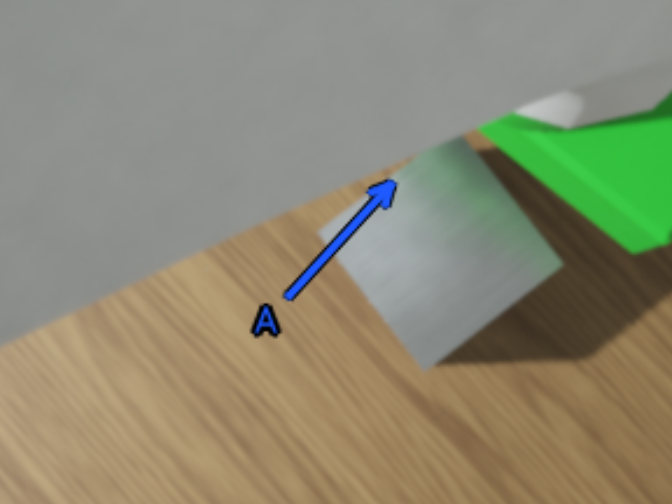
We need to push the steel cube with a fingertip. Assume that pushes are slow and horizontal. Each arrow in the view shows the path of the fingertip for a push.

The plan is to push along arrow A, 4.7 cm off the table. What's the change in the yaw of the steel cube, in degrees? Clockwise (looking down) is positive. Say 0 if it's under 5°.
38
